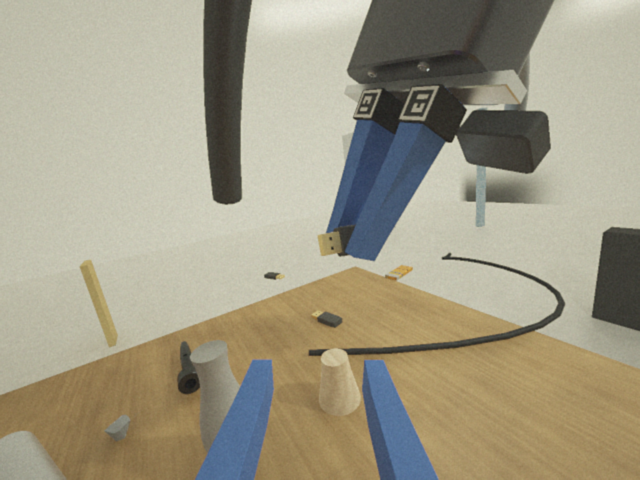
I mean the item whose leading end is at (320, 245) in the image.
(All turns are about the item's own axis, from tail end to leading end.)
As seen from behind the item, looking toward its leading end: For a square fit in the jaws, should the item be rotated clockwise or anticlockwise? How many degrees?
28° anticlockwise
